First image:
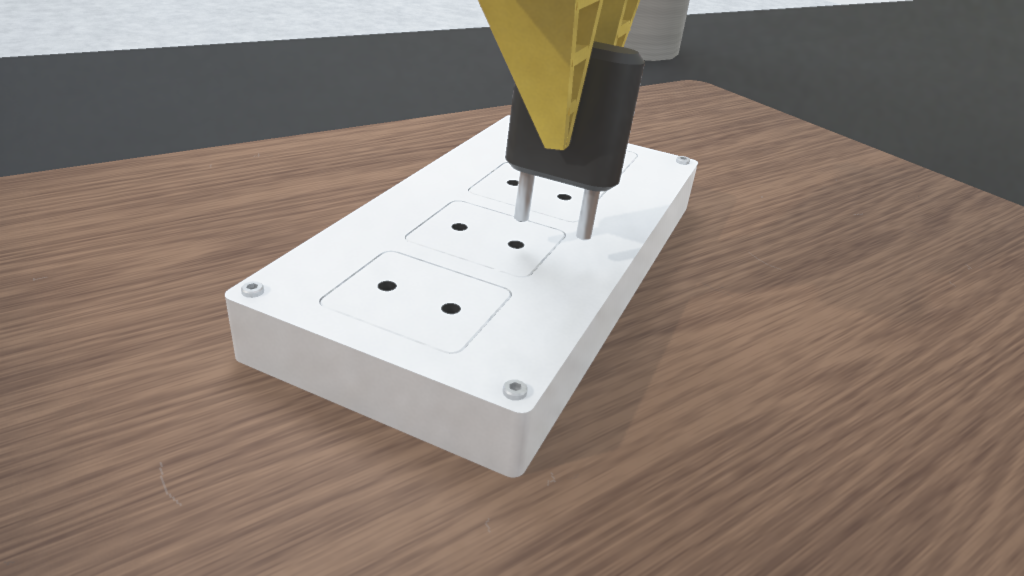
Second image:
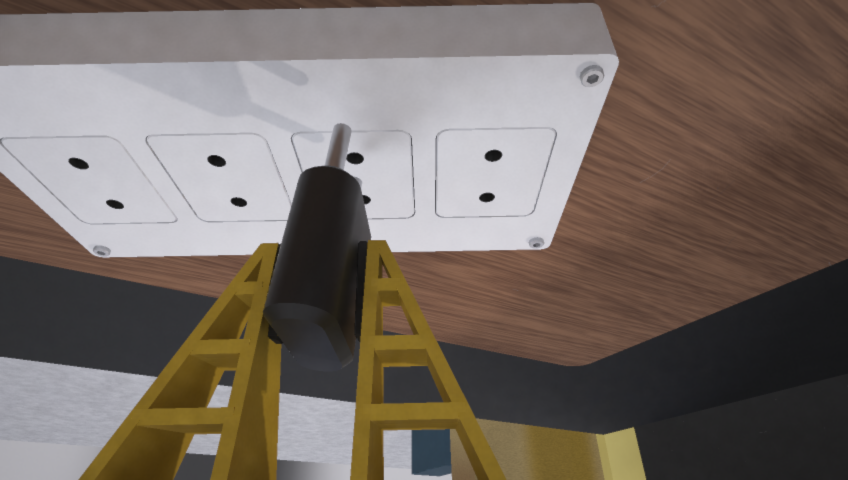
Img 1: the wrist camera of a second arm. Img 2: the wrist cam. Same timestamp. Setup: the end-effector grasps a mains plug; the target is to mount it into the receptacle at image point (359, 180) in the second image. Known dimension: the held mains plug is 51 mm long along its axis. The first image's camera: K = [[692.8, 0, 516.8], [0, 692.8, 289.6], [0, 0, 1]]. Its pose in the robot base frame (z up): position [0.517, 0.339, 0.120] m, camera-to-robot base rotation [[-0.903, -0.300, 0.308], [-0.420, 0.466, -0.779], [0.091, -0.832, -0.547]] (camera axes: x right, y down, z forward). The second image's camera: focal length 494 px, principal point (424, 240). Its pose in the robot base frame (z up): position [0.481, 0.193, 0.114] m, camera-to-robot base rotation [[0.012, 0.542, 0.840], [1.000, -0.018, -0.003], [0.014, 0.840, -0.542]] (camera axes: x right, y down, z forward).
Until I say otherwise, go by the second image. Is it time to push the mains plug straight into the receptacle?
Not yet. Swing the mains plug's rear end 4.7° to the right, pivoting on its leading end. Move the mains plug 3.2 mm to the right and 19.7 mm away from the viewer. Then slide it straight in.
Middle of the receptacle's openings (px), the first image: (487, 235)
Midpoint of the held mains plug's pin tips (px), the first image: (551, 228)
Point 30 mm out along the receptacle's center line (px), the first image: (494, 140)
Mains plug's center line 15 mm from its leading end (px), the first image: (560, 178)
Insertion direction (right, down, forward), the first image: [-0.09, 0.83, 0.55]
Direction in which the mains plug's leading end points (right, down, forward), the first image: [-0.13, 0.87, 0.48]
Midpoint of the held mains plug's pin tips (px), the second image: (349, 156)
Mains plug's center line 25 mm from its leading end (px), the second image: (332, 238)
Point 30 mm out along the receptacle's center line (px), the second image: (352, 268)
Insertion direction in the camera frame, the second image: [-0.01, -0.84, 0.54]
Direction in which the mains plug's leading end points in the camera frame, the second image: [0.07, -0.84, 0.54]
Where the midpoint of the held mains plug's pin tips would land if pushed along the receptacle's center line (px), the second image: (351, 131)
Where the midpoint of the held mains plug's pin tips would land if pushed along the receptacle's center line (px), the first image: (548, 255)
